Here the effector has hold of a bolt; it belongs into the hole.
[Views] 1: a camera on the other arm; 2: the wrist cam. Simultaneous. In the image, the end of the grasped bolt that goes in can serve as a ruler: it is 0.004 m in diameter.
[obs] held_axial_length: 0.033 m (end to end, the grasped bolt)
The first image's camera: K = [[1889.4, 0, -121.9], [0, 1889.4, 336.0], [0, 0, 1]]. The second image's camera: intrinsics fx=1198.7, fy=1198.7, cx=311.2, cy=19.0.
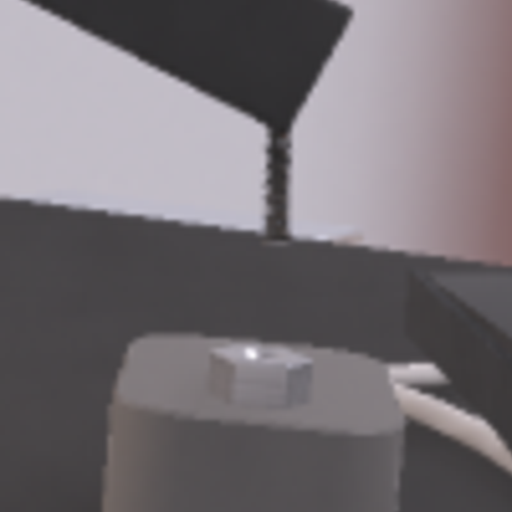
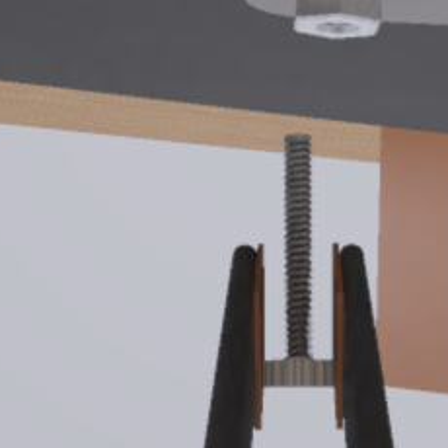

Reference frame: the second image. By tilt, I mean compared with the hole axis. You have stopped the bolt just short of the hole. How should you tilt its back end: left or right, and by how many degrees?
Left, 2.5°

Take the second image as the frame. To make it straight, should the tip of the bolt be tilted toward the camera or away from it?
The tip should be tilted 4.0° toward the camera.

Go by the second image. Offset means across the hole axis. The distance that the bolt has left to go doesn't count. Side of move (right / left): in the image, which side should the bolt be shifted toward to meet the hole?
Right

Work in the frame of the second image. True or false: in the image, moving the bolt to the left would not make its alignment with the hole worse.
False
